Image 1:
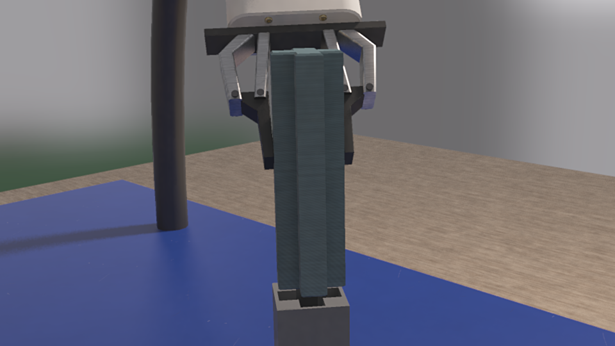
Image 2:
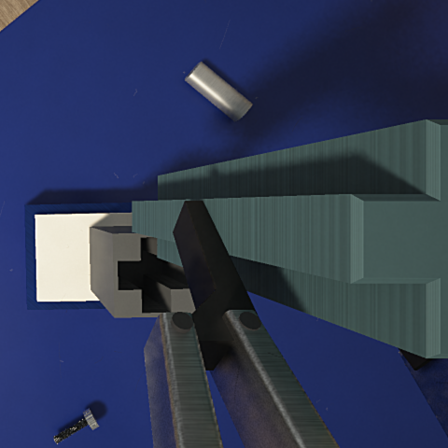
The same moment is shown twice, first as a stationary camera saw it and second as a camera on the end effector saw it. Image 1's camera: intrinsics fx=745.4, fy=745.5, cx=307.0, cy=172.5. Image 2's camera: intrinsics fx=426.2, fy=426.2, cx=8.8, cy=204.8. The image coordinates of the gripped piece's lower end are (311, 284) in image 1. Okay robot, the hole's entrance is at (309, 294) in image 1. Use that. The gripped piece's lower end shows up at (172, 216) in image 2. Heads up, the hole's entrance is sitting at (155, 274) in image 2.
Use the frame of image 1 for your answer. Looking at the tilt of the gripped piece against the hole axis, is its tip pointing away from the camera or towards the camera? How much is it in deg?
0°
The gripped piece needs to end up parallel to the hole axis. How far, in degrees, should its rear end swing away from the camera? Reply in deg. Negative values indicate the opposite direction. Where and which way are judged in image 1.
0
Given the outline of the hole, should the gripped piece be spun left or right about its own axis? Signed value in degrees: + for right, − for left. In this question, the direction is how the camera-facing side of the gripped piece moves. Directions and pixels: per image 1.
+1
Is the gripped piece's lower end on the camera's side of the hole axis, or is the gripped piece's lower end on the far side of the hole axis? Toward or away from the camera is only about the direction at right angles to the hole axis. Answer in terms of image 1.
Camera's side
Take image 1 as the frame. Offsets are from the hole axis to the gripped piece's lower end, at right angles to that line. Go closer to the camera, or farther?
Farther.
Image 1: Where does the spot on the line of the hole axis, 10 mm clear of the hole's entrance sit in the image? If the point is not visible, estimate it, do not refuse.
(308, 279)
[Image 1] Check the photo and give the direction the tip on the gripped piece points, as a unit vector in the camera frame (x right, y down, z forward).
[0.02, 0.97, 0.24]
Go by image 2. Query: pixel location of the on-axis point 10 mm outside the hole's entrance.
(162, 278)
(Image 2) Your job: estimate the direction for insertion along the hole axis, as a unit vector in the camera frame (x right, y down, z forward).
[0.02, 0.00, 1.00]
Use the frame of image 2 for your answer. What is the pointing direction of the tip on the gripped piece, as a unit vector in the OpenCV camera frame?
[0.02, 0.00, 1.00]
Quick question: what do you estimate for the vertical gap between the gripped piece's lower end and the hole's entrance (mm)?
20 mm
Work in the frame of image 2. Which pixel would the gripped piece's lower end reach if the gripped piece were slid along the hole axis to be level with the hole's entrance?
(158, 215)
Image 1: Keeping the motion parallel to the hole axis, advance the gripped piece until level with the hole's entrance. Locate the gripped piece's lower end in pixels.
(311, 314)
